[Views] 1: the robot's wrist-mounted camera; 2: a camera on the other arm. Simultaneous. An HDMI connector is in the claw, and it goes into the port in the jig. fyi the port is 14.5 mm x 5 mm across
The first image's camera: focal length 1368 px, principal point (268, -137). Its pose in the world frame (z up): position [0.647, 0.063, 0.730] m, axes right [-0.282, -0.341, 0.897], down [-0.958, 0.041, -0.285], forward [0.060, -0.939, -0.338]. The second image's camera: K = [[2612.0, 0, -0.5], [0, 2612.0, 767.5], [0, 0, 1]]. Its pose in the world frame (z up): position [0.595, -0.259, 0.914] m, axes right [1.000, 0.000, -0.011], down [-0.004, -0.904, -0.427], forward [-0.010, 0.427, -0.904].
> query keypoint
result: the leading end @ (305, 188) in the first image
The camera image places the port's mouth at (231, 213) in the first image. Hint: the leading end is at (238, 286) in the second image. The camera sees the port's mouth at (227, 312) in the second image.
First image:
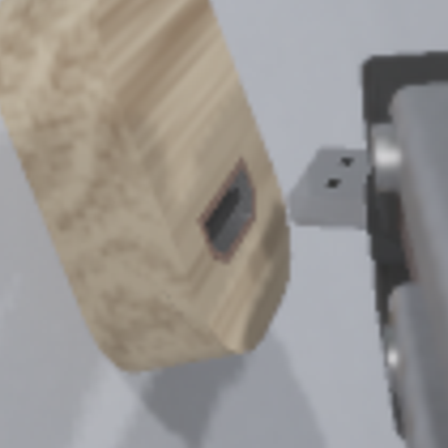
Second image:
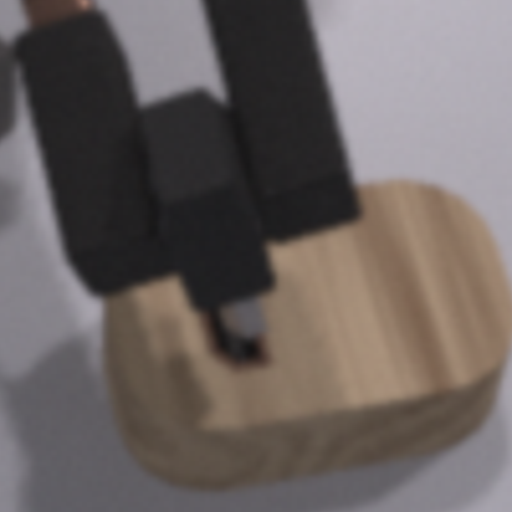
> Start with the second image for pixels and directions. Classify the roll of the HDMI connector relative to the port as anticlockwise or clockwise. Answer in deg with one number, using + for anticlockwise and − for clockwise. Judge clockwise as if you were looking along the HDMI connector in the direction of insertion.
-3
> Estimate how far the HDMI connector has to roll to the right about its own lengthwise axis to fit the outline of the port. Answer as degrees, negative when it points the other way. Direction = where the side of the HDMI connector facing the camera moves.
3
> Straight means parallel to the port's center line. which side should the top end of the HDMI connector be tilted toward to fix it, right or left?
right
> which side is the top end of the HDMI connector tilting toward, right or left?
left
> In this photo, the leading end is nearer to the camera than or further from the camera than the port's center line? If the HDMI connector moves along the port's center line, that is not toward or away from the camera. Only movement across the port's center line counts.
Nearer
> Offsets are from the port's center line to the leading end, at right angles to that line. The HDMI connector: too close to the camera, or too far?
Too close
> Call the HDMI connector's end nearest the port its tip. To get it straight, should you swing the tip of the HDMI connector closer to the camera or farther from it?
closer
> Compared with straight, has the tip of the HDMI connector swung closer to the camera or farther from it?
farther
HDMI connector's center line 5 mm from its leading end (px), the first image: (347, 191)
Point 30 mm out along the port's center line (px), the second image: (247, 146)
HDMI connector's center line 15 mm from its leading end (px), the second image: (210, 213)
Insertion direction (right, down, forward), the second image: [0.01, 0.43, 0.90]
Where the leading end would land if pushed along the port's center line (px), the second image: (232, 330)
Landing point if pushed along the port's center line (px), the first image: (238, 203)
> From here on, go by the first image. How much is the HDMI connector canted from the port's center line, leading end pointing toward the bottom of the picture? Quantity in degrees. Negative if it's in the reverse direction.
-15
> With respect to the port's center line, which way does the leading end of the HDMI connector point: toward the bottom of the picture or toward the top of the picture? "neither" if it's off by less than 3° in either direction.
Up
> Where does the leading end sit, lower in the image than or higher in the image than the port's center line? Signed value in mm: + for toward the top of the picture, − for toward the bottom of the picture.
0.9
